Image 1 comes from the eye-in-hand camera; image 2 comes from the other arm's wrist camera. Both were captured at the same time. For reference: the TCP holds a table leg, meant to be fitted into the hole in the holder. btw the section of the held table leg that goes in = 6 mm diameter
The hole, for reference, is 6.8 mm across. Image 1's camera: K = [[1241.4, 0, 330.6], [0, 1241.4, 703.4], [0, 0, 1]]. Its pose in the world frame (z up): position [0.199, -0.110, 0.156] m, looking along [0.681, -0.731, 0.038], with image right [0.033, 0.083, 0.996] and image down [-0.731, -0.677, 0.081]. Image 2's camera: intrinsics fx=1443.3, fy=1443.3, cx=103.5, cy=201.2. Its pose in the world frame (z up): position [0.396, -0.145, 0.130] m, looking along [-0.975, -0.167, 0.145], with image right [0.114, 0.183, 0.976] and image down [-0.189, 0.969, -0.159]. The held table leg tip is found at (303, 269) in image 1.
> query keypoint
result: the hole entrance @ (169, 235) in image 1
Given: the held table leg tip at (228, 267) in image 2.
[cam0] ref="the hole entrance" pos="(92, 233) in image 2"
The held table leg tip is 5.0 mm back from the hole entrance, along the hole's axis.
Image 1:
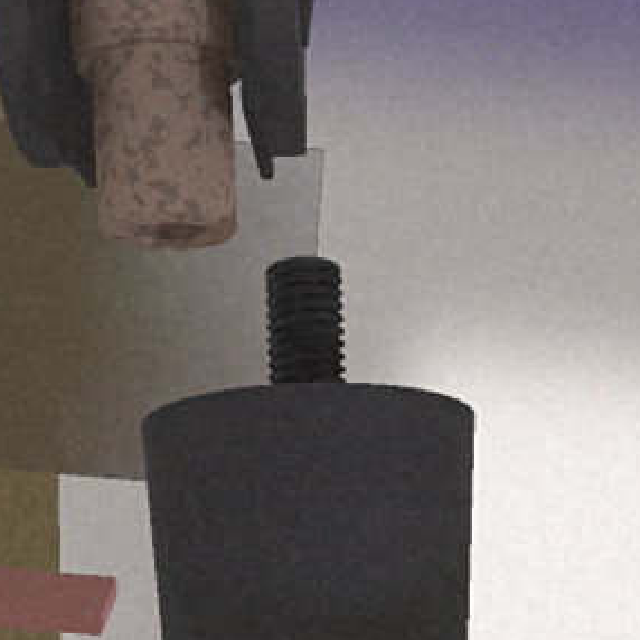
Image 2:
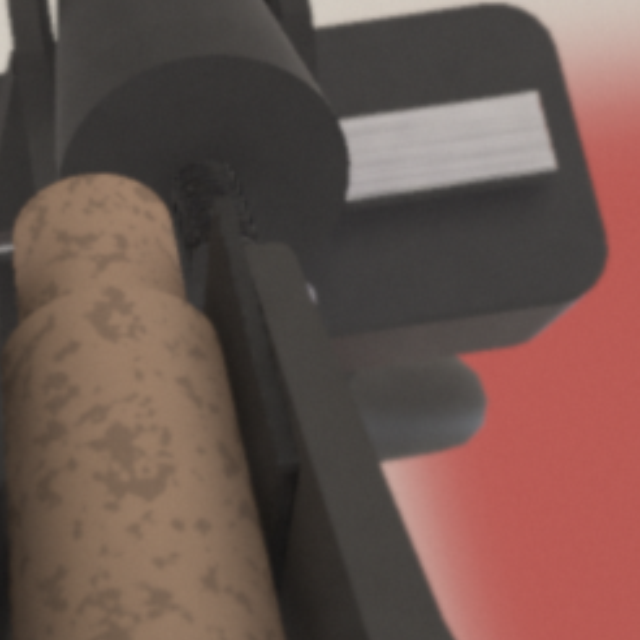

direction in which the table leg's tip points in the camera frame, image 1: [-0.03, -1.00, 0.00]
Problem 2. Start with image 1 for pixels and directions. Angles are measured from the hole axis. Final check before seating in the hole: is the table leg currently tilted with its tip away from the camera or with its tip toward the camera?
It is tilted with its tip 6.8° away from the camera.
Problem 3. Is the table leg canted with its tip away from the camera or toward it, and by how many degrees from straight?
Tip away from the camera, 6.8°
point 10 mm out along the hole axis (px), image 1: (176, 360)
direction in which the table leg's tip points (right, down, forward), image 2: [0.09, 0.53, -0.84]
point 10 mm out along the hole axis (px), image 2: (80, 148)
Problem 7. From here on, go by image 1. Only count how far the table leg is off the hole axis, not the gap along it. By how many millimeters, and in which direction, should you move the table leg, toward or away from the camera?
9.4 mm away from the camera
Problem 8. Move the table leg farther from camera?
Yes
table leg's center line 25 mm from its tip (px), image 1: (314, 600)
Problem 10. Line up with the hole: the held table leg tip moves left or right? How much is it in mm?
left, 10.4 mm
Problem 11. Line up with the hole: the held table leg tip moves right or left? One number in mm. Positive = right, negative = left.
-10.4
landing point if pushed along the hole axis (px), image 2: (238, 311)
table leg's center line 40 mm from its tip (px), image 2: (161, 41)
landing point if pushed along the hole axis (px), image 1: (300, 200)
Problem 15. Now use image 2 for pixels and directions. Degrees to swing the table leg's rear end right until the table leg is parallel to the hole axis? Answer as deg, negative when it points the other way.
+1.3
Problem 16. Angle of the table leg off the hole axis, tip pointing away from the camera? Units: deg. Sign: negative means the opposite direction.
-6.7
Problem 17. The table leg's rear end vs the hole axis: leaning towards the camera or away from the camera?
away
